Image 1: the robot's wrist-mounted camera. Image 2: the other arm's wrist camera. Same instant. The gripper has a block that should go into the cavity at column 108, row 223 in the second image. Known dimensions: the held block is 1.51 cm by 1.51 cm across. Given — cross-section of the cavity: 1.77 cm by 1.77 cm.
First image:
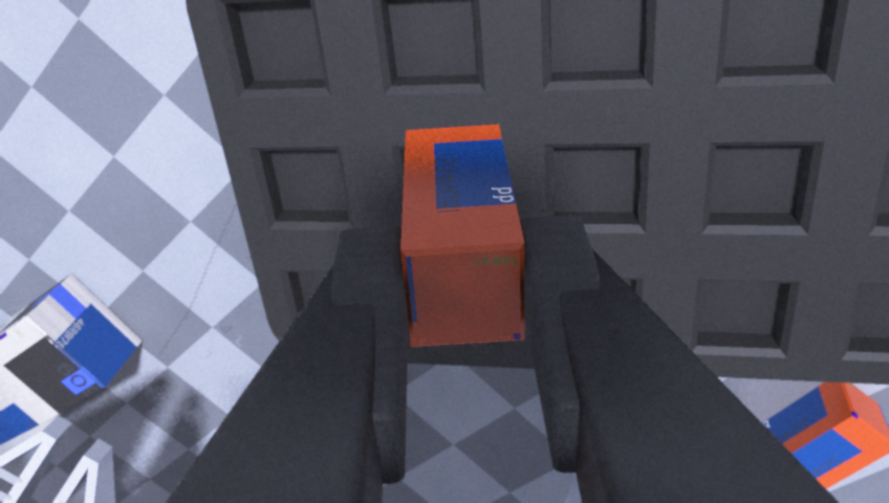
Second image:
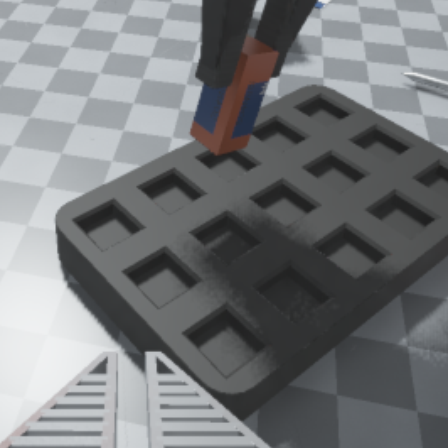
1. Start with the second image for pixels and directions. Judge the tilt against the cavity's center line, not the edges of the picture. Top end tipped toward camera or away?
away
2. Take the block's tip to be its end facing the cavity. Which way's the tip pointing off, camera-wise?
Toward the camera.
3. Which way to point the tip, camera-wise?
Away from the camera.
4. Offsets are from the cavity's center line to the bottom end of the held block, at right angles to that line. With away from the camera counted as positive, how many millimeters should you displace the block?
-18 mm
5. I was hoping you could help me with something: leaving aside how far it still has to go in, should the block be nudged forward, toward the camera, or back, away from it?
forward
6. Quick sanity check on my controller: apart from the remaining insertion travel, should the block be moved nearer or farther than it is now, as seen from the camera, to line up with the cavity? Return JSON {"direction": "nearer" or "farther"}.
{"direction": "nearer"}
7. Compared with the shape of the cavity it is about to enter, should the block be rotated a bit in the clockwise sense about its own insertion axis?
No
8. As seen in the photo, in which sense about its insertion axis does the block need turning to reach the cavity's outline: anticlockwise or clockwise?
anticlockwise
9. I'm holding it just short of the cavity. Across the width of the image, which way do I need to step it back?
To the left.
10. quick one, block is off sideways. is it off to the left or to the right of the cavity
to the right
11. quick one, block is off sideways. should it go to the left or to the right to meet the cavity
to the left
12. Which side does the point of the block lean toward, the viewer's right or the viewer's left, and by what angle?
The viewer's left, 9°
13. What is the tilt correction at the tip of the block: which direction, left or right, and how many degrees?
Right, 9°
